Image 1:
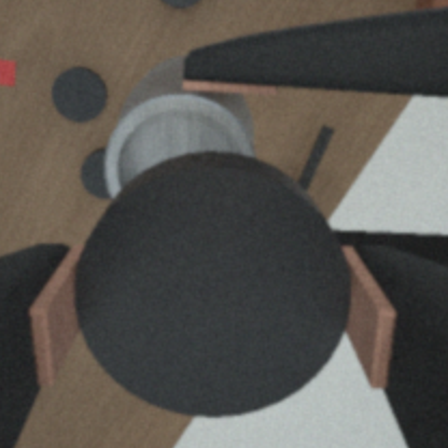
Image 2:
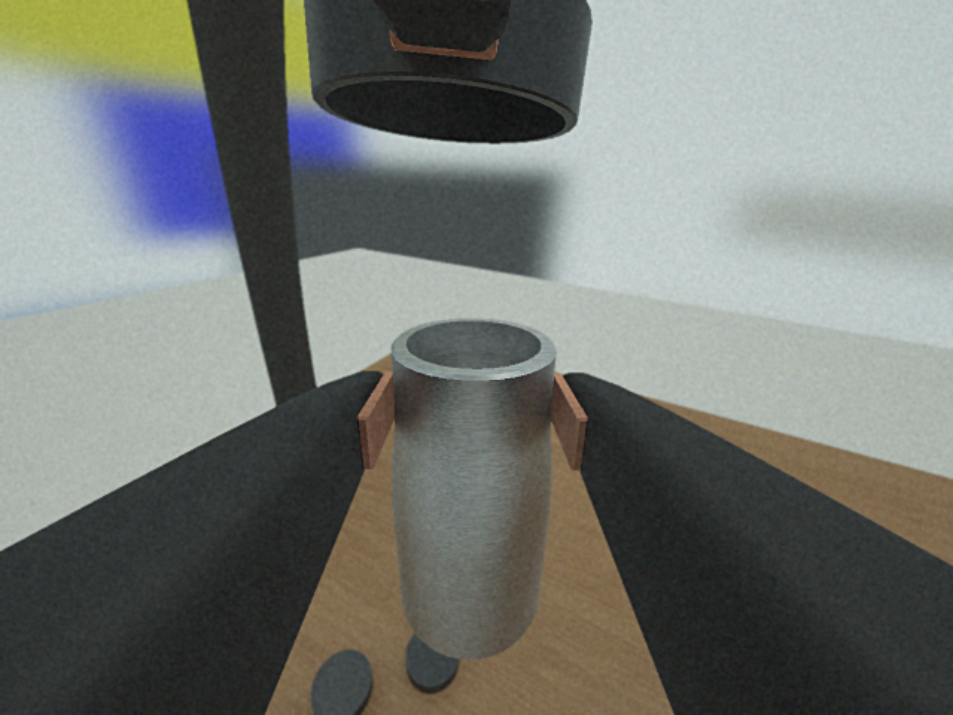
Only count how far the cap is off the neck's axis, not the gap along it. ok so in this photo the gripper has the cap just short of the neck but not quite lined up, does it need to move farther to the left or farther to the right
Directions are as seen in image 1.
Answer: farther to the left
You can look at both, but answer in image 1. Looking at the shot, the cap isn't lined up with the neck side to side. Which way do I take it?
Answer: Left
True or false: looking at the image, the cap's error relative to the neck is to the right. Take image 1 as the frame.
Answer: True
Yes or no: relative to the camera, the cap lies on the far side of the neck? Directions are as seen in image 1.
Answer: Yes
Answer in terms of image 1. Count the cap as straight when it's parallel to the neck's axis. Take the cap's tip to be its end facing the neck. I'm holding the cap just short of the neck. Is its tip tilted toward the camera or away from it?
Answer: Away from the camera.
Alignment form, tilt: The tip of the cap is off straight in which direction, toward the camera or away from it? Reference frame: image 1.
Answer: The tip is off straight by 3° away from the camera.
